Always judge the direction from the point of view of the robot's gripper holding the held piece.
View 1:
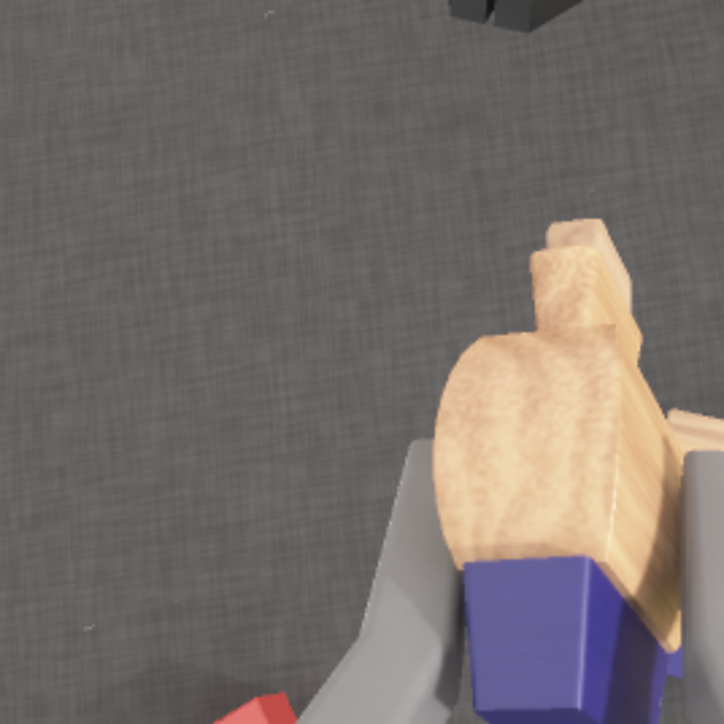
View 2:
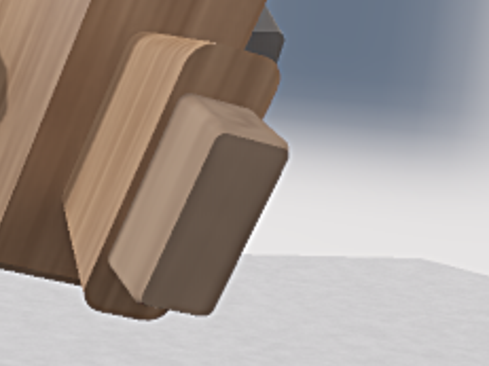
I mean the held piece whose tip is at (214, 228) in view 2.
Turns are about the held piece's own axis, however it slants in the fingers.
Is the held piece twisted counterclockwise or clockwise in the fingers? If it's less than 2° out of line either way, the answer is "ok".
counterclockwise

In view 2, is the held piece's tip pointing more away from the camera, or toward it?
toward

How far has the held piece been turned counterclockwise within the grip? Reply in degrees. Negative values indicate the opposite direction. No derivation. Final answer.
17
